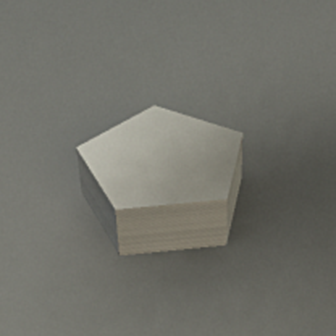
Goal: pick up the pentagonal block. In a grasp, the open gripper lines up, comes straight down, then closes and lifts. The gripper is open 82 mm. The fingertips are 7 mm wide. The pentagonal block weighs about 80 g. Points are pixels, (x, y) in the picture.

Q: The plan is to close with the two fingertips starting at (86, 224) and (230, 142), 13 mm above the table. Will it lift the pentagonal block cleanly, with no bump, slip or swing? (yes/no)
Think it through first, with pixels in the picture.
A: Way in: clear.
The fingers overlap it by 13 mm from their tips.
Width at the pads: 67 mm
Once gripped, the pads press on it about 20° from head-on.
Weight: about 80 g
Center of mass: (164, 180), 1 mm horizontally from the middle of where it's gripped
The pads can hold that.
Answer: yes
